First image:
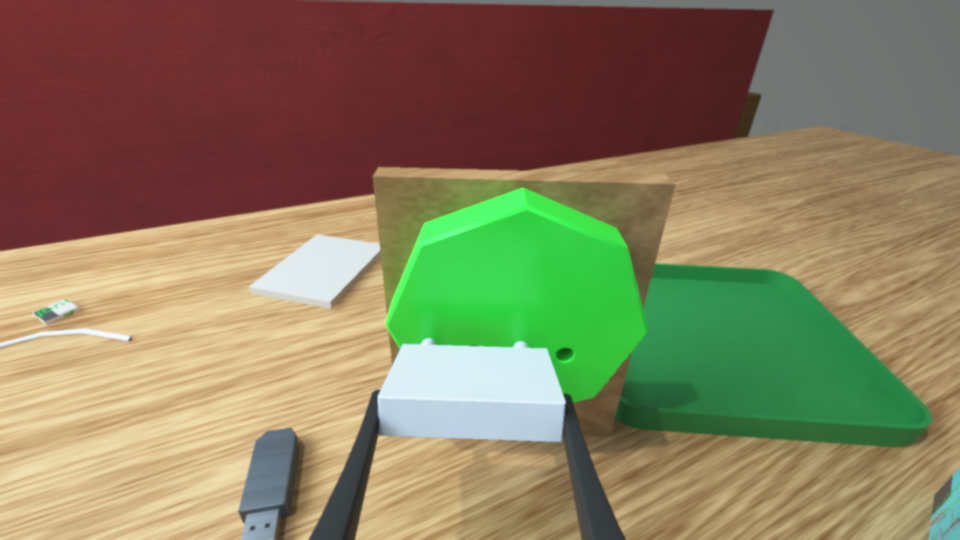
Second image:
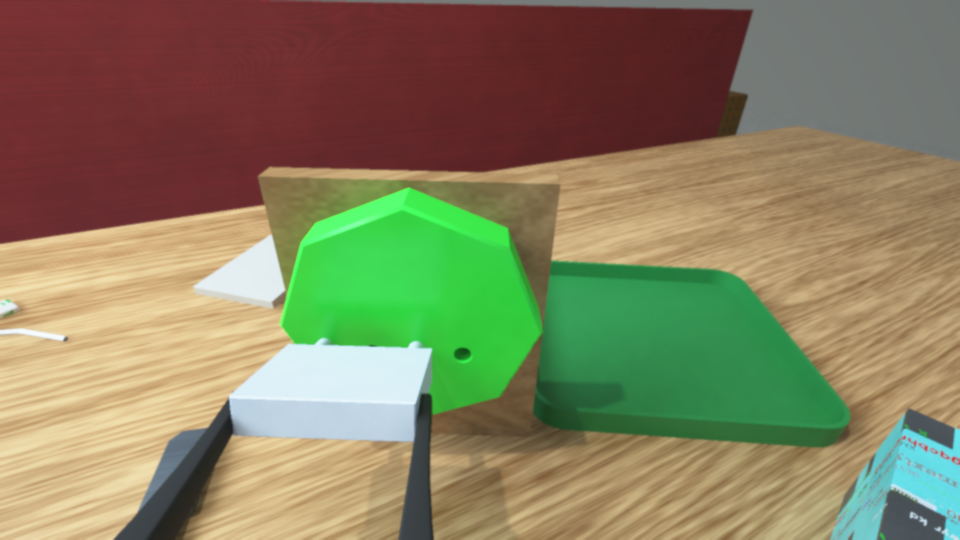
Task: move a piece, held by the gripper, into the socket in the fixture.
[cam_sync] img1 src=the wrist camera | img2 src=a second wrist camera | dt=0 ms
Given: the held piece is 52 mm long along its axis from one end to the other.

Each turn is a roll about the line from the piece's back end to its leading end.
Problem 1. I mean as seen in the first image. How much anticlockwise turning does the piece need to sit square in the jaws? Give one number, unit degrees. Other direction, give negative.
0

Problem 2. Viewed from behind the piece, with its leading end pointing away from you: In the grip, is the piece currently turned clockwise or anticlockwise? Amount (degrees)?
0°

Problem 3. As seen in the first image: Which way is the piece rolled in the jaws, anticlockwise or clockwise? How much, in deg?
0°

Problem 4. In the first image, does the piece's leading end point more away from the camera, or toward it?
Away
